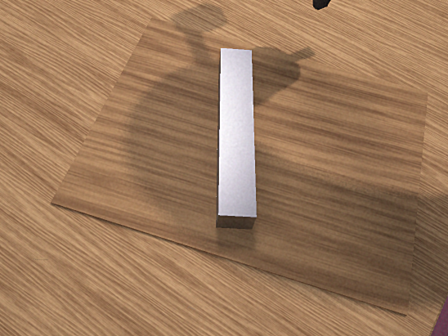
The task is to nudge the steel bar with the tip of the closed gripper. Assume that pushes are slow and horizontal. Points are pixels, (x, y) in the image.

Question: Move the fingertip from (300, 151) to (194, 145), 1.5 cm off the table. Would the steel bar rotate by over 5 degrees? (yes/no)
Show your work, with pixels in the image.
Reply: In the image, it goes mostly left.
The center of mass is at (235, 131).
The push's line passes below the center of mass.
Pushing left, below the center of mass, turns it clockwise.
Answer: yes
